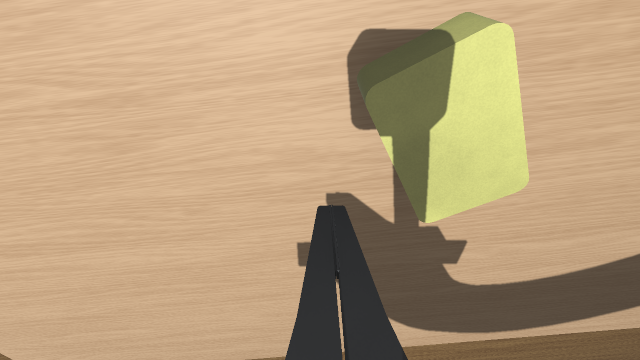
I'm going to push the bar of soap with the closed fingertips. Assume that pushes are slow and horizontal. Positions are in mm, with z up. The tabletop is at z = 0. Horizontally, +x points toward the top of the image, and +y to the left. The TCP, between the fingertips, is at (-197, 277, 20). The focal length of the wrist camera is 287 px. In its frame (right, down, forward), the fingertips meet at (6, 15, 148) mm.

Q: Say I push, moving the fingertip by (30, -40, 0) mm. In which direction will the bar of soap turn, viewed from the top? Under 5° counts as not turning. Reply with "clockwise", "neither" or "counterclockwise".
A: neither

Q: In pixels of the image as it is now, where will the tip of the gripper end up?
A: (419, 158)

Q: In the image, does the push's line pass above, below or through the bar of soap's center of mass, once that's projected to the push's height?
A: Through it
